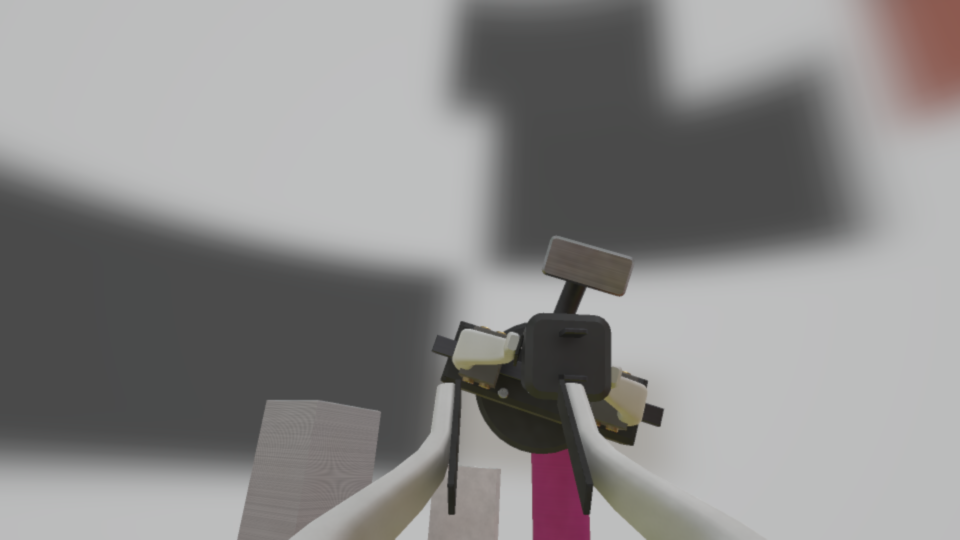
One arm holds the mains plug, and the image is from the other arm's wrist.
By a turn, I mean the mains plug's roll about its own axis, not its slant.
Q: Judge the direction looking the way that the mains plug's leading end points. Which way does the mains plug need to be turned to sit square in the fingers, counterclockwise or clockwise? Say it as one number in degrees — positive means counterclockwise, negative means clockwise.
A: 15

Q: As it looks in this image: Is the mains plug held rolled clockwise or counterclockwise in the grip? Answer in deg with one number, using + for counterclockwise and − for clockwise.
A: 15

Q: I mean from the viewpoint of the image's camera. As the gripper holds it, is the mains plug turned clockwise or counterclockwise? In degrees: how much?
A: 15° counterclockwise

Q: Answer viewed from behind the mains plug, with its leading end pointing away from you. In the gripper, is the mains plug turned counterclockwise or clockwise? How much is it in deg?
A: 15° clockwise
